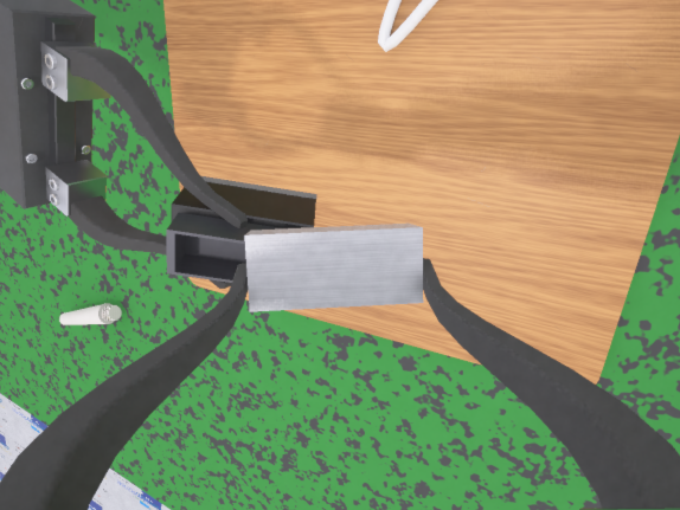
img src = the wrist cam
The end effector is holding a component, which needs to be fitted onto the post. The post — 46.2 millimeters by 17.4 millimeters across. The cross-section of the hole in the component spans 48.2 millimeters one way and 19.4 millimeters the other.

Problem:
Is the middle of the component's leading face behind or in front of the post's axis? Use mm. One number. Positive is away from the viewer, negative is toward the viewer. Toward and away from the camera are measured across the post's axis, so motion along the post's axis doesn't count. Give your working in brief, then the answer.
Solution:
Leading end at [331, 260], post at [234, 262]
Gap along the axis ≈ 6.0 mm
Pushed straight on, it lands at [331, 252]
Its miss has a component of 27.2 px toward the viewer
Scale that way ≈ 2.53 px/mm
Offset = 27.2 / 2.53 = 10.8 mm
=> -10.8
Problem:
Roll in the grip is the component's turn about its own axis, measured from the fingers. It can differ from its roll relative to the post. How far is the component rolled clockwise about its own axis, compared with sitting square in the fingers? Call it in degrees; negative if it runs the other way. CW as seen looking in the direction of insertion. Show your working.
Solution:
Across its leading end, its midline runs from [253, 264] to [409, 257]
Square in the fingers, that would run from [253, 263] to [409, 257]
So it's rolled about 1° anticlockwise
=> -1
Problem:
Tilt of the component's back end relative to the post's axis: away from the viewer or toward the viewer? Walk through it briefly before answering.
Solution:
If it were straight, the component would be seen about 30° from end-on
It's seen about 9° from end-on
Its back end leans 30 - 9 = 21° toward the viewer, so its leading end points away from the viewer
=> Toward
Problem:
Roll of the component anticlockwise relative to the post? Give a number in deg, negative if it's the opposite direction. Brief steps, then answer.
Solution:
Across its leading end, its midline runs from [253, 264] to [409, 257]
Matched to the post, that would run from [253, 249] to [407, 272]
So it's rolled about 11° anticlockwise
=> +11
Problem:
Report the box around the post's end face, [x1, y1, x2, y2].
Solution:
[166, 229, 304, 292]
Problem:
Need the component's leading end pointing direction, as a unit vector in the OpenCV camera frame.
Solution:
[-0.04, -0.15, 0.99]
